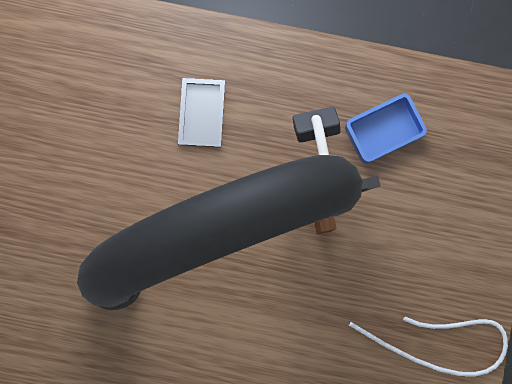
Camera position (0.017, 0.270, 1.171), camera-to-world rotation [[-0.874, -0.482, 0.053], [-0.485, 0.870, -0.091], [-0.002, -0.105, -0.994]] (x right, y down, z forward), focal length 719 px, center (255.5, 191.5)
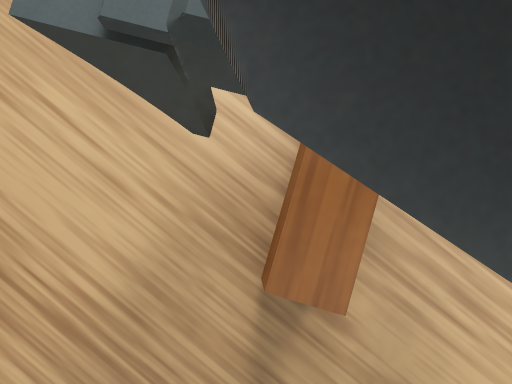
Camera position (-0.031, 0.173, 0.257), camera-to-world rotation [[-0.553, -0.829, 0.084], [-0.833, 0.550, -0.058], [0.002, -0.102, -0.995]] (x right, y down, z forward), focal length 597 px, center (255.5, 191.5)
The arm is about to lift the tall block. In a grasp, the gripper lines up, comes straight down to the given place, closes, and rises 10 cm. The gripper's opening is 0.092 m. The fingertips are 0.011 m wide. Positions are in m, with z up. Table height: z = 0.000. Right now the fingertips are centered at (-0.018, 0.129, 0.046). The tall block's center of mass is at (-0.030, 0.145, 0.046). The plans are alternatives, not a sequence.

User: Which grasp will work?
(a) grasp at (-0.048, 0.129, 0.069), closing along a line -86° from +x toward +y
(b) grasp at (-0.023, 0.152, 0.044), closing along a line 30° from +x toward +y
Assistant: (b)

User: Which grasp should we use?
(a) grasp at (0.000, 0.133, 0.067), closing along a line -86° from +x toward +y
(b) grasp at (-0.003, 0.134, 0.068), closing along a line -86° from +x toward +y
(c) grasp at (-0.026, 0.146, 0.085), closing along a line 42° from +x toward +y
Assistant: (c)

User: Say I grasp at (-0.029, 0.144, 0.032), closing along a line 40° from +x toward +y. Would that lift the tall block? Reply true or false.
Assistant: true

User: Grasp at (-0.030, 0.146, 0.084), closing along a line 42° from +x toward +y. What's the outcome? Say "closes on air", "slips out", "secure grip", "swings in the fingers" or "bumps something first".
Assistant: secure grip

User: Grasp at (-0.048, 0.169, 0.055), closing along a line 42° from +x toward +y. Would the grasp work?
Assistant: Yes

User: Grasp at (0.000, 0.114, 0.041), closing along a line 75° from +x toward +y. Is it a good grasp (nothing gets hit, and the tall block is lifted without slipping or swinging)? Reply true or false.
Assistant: false

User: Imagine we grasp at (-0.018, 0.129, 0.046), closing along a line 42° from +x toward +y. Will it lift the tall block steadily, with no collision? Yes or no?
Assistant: Yes
